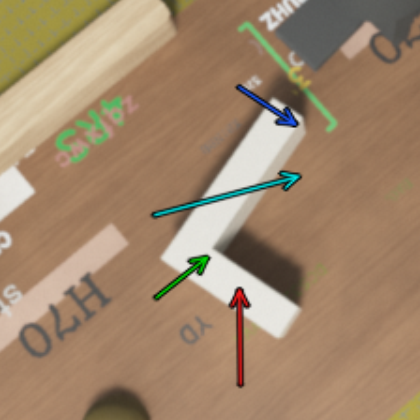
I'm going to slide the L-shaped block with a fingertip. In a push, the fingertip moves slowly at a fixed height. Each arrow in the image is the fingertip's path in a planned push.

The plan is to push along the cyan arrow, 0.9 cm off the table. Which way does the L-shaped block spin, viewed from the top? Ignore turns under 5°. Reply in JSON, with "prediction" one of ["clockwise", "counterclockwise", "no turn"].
{"prediction": "clockwise"}
